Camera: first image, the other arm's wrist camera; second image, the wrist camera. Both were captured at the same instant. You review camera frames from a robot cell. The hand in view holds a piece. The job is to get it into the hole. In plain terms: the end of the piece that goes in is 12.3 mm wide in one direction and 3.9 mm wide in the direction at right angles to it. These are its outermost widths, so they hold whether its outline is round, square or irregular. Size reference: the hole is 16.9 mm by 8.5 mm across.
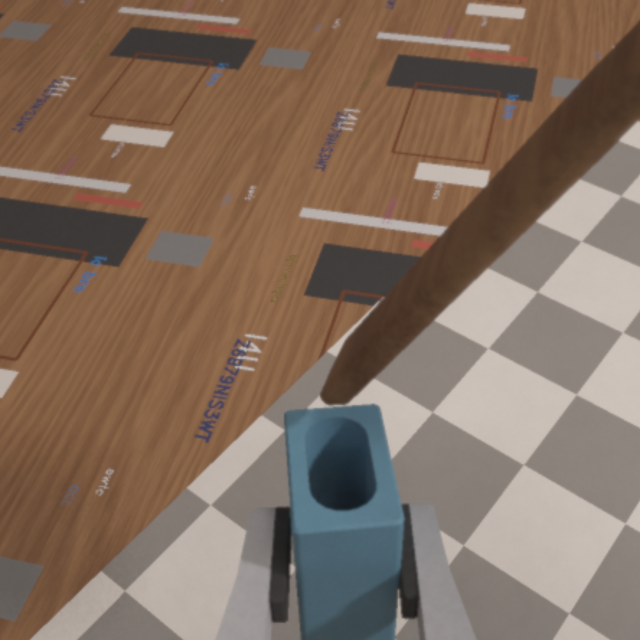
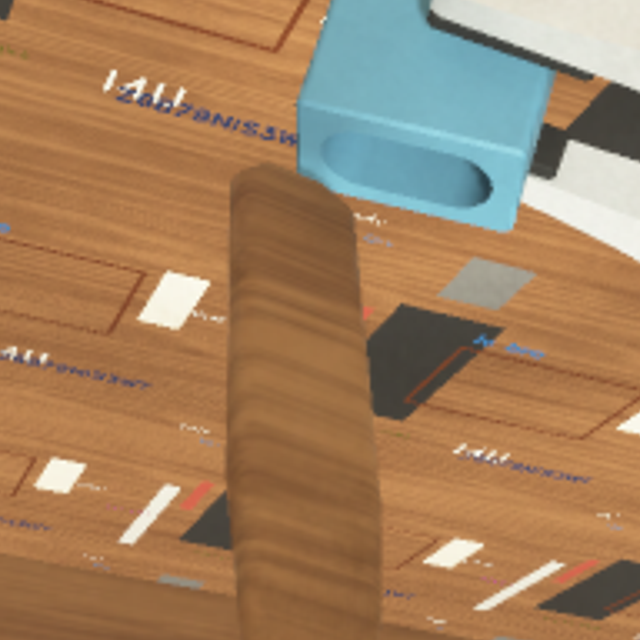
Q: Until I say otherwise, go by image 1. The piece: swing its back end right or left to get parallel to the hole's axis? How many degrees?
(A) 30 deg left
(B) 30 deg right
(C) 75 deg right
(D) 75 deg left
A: A

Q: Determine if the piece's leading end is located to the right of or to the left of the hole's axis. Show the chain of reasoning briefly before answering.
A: Leading end at [333, 384], hole at [339, 461]
Gap along the axis ≈ 4.4 mm
Pushed straight in, it lands at [333, 409]
Its miss has a component of 5.2 px left
Scale that way ≈ 7.46 px/mm
Offset = 5.2 / 7.46 = 0.7 mm
Answer: Left

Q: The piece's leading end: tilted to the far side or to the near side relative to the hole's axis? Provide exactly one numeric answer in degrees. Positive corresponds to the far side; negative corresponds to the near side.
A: 15

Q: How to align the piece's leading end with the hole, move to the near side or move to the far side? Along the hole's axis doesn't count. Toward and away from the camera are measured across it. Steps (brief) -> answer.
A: Image 1: leading end at [333, 384], hole at [339, 461]
Image 2: leading end at [291, 183], hole at [406, 170]
Let g be the gap along the axis, d the offset away from image 1's camera, and s the offset to the right in image 1
s ≈ -0.7 mm
In image 1 it looks 10.3 mm out along the axis: 0.7 g + 0.72 d = 10.3
In image 2 it looks -10.0 mm across the axis (right is positive): -1.0 d - 0.04 s = -10.0
Solving: g = 4.4 mm, d = 10.0 mm
Answer: Near side

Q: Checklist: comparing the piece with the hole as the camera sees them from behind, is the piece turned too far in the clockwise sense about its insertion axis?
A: Yes
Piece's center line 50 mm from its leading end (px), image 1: [608, 99]
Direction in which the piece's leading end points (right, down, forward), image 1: [-0.52, 0.48, 0.71]
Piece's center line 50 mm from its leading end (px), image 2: [305, 508]
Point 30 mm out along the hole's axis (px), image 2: [321, 445]
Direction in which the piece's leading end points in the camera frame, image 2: [-0.03, -0.65, 0.76]
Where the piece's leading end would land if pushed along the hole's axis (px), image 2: [304, 145]
